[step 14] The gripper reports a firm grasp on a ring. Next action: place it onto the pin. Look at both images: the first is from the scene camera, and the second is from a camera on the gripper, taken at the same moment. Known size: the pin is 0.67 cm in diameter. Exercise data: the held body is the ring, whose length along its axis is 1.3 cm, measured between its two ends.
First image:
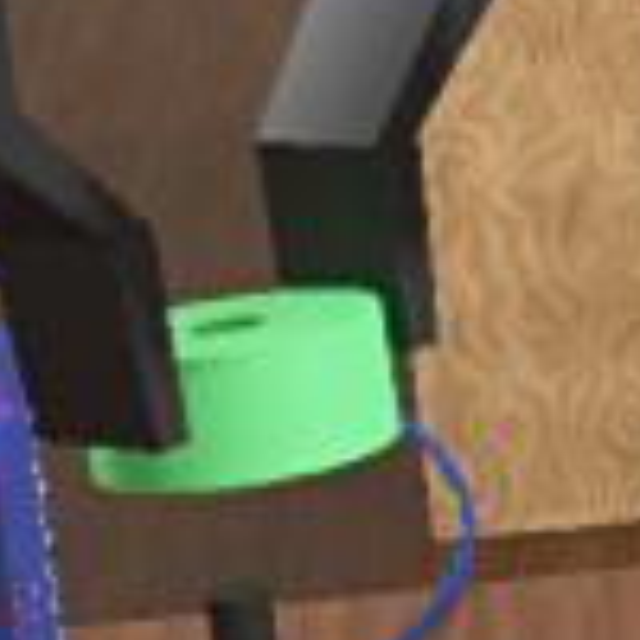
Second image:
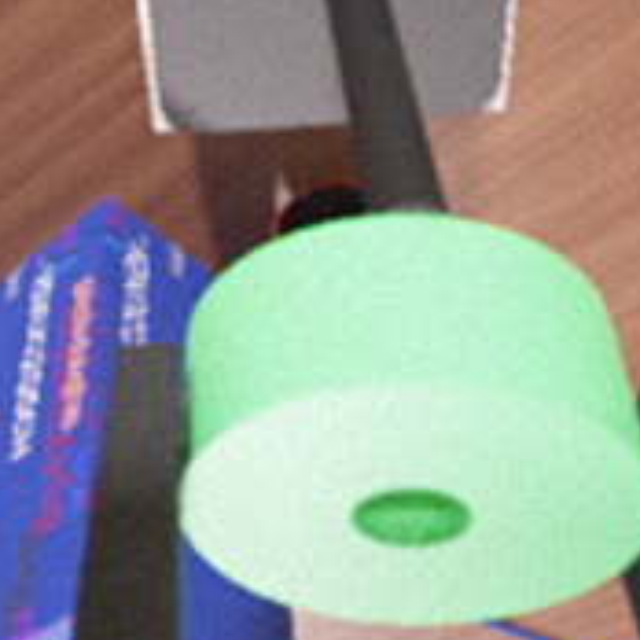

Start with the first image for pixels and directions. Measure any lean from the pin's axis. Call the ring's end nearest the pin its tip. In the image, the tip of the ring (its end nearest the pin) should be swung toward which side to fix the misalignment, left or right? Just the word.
left

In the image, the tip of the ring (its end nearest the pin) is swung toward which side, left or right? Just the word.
right

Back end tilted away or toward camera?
away

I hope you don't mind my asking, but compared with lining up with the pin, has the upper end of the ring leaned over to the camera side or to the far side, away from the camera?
Far side

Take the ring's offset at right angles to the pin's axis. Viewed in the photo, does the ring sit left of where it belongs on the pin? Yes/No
No

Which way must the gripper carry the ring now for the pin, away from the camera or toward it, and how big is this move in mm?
Toward the camera, 2 mm.

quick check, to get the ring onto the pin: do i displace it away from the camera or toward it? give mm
toward the camera, 2 mm
